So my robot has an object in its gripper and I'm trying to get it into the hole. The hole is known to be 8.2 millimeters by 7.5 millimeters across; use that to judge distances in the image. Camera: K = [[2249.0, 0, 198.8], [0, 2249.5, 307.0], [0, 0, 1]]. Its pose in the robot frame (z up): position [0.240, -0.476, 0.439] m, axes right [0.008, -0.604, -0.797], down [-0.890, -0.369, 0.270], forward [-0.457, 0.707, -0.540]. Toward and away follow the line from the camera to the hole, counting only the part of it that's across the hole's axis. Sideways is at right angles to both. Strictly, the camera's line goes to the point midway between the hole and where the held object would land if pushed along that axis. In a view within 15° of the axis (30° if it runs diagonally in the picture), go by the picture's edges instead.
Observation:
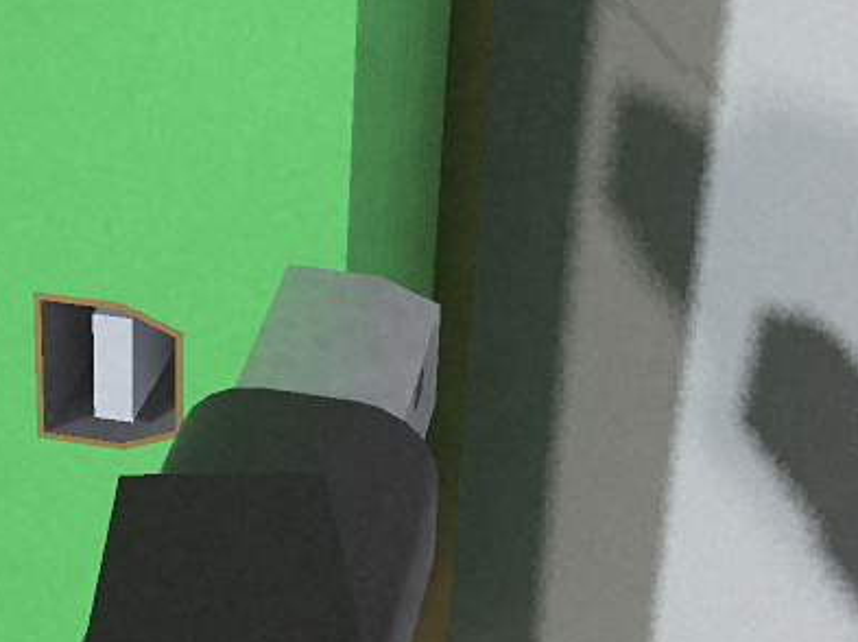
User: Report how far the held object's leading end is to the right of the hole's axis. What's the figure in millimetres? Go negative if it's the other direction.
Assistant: +10.6
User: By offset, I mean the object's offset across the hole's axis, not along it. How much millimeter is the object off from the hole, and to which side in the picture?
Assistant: 10.6 mm to the right
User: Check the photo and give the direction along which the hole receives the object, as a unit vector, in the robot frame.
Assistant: [0.00, 0.62, -0.79]
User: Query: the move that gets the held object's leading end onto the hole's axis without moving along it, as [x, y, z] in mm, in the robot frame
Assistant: [-8.5, 12.0, 9.4]
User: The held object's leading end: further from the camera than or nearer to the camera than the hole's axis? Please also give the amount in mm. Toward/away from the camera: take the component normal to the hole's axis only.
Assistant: nearer, 13.9 mm
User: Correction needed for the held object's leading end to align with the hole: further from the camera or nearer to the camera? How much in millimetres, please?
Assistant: further, 13.9 mm
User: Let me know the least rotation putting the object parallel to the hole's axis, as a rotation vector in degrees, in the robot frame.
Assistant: [0, 5, 4]
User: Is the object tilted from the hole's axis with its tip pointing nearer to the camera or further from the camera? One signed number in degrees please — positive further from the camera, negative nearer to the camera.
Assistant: -6
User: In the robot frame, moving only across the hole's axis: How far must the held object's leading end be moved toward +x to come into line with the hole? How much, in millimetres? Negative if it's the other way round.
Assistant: -8.5
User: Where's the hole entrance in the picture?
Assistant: (108, 375)
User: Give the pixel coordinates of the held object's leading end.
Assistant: (363, 341)
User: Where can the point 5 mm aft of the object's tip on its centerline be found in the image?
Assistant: (341, 401)
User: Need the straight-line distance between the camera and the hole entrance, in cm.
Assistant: 12.2 cm
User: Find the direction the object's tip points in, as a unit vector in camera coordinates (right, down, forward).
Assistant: [0.26, -0.53, 0.81]
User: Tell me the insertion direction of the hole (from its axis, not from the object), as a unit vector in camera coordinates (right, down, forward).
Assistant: [0.26, -0.44, 0.86]
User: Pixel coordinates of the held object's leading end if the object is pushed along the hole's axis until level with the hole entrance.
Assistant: (394, 268)
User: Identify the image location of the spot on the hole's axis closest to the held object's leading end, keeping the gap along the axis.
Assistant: (61, 450)
